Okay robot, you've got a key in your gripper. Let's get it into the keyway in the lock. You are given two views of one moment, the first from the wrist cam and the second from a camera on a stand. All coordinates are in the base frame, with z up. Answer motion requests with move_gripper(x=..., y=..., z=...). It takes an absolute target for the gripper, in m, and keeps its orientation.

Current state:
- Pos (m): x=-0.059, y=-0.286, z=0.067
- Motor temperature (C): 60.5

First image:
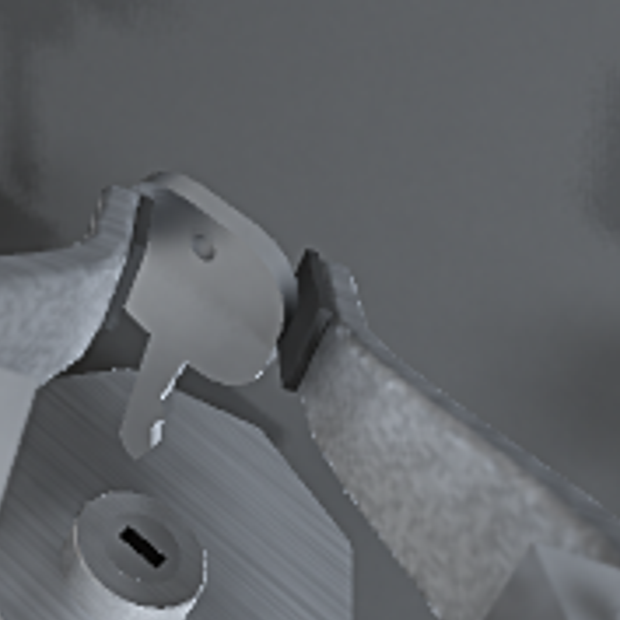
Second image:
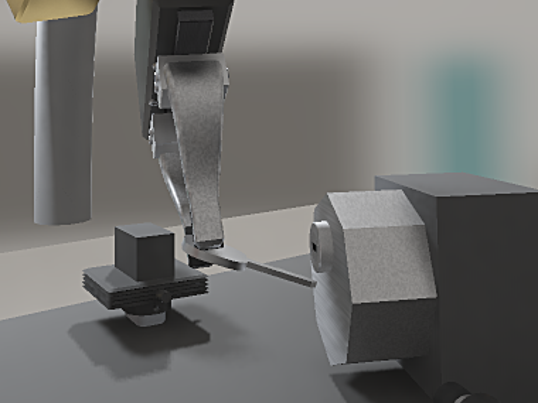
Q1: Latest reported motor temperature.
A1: 60.5 C
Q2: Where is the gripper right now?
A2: x=-0.059, y=-0.286, z=0.067
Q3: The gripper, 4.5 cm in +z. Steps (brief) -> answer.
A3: Now at x=-0.059, y=-0.286, z=0.067
Move by x=0.000, y=0.000, z=0.045
x: -0.059 + 0.000 = -0.059
y: -0.286 + 0.000 = -0.286
z: 0.067 + 0.045 = 0.112
Final answer: move_gripper(x=-0.059, y=-0.286, z=0.112)
